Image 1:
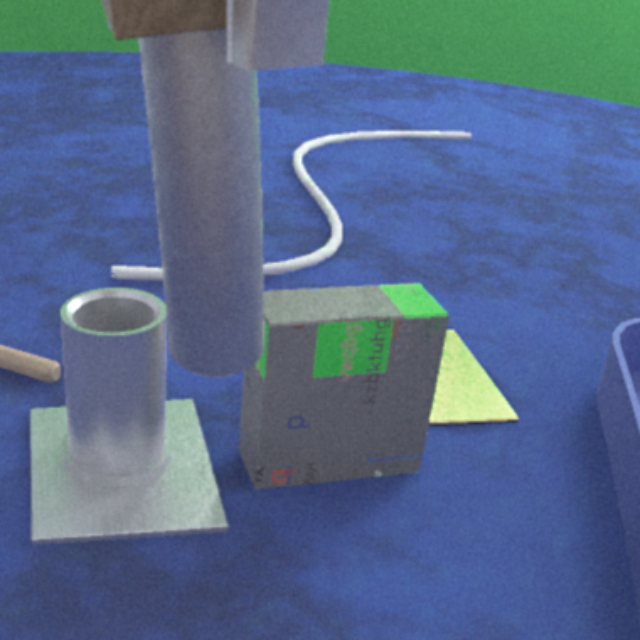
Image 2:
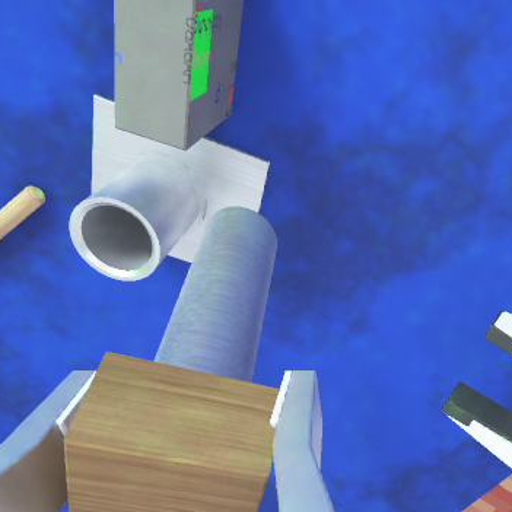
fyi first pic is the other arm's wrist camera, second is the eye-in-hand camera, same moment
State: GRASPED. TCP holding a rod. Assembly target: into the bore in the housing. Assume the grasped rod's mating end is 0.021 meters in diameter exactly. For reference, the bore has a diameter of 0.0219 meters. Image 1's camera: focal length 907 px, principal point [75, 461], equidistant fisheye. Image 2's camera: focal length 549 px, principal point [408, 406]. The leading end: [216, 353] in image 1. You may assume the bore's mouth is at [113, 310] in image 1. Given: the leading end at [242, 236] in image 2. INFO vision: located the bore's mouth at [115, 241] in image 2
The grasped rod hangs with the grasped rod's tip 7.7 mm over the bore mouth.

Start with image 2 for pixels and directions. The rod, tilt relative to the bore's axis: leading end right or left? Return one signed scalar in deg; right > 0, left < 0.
-4
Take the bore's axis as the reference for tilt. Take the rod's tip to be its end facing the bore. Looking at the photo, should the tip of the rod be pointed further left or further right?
It should be pointed further right.
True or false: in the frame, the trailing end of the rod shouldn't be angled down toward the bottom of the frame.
True
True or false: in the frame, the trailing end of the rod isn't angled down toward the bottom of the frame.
False
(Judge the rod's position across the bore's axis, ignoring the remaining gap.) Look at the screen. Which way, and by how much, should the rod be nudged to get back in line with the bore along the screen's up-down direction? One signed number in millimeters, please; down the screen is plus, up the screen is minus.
+4.6 mm
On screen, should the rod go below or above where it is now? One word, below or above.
below
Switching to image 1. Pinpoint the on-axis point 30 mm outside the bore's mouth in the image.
[110, 202]
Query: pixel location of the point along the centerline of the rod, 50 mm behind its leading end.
[205, 145]
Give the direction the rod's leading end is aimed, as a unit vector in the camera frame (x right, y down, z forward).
[0.13, 0.73, 0.67]
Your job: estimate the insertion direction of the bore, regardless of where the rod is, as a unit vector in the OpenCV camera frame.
[0.04, 0.81, 0.59]
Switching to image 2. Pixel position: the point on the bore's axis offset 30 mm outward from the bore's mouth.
[70, 282]
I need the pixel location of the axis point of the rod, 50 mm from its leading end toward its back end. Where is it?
[213, 339]
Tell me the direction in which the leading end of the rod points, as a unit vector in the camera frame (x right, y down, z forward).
[-0.07, -0.72, 0.70]
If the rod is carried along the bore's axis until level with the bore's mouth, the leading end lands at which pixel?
[248, 227]
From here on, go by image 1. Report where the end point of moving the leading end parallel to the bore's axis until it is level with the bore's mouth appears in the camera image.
[215, 383]
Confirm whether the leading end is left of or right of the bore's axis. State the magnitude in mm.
Right, 24.9 mm
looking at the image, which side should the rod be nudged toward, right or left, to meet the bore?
left
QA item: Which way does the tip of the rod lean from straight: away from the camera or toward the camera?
The tip leans 7° away from the camera.
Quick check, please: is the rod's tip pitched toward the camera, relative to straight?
No
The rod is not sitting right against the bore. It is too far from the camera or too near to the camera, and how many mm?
Too near to the camera, by 36.2 mm.
